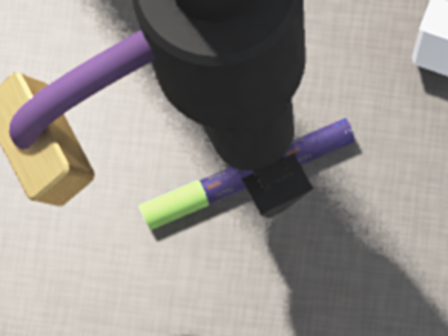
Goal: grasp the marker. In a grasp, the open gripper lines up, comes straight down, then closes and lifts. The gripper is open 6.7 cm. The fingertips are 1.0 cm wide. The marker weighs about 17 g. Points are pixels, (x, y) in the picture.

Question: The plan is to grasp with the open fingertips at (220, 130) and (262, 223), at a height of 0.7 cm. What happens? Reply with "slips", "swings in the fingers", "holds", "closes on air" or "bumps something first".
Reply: holds
